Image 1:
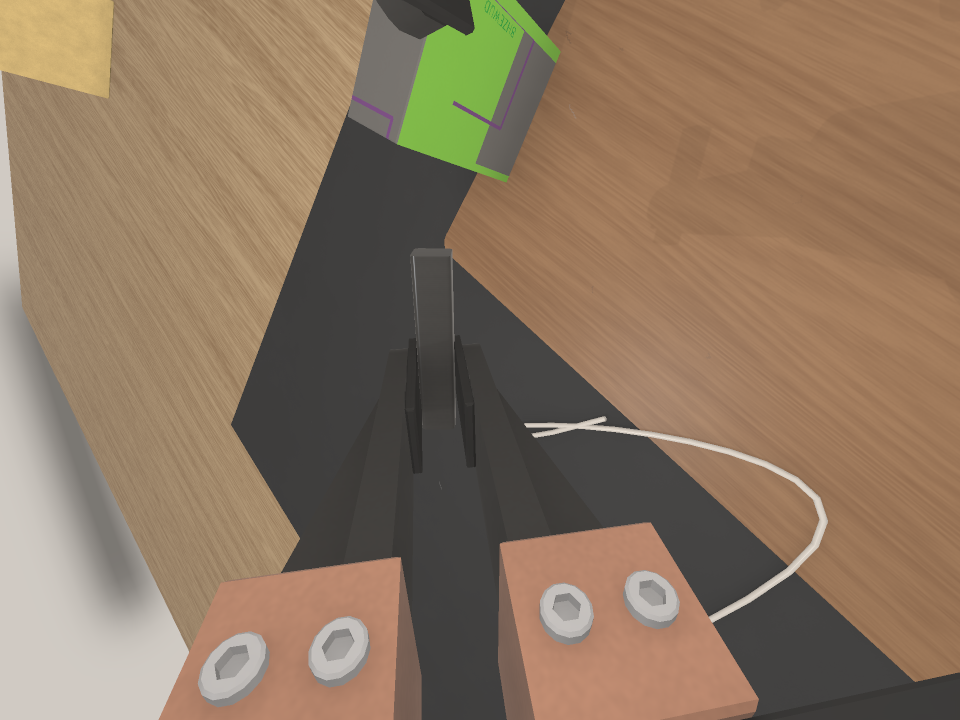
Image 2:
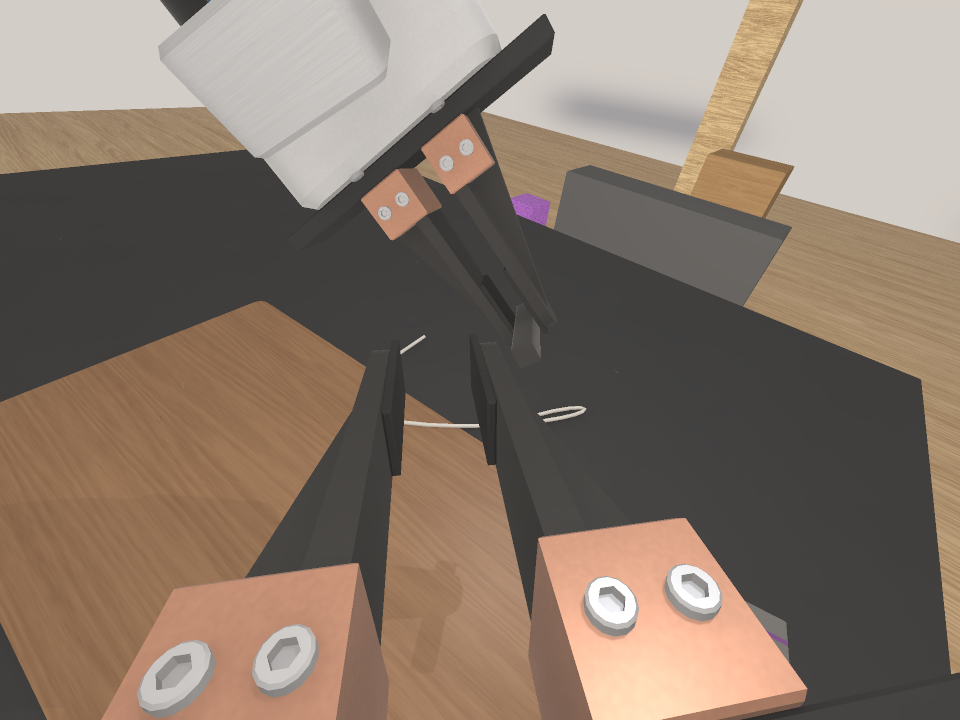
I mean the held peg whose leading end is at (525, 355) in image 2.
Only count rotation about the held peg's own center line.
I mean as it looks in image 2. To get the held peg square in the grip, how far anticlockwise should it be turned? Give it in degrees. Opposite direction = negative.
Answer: +7
